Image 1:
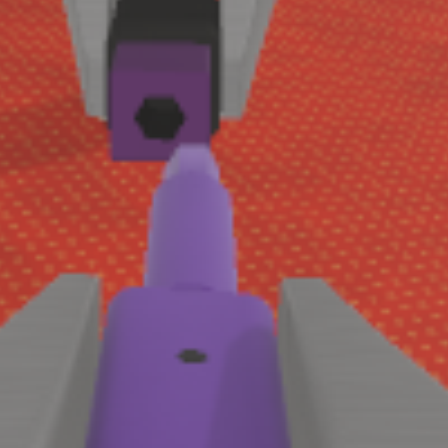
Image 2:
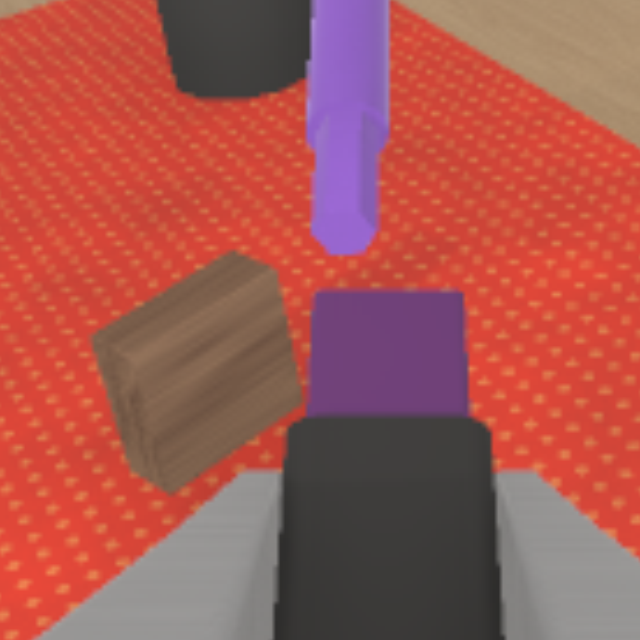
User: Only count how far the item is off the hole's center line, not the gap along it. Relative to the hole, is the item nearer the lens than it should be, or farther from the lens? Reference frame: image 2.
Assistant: Farther
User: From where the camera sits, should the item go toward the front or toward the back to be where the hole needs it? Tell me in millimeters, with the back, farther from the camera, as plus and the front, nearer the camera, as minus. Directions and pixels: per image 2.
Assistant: -1.6 mm
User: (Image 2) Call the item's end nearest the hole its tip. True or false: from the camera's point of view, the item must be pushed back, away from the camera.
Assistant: False
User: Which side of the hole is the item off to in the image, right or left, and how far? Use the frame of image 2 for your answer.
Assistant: Left, 4.0 mm
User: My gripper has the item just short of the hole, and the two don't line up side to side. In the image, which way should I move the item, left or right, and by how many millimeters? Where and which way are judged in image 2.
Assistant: Right, 4.0 mm
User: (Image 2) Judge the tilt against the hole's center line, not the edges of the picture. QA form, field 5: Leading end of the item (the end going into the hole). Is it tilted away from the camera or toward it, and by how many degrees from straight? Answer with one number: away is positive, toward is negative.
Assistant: 1.7°
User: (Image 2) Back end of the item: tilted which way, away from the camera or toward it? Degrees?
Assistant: Toward the camera, 1.7°
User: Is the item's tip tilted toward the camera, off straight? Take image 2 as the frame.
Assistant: No.
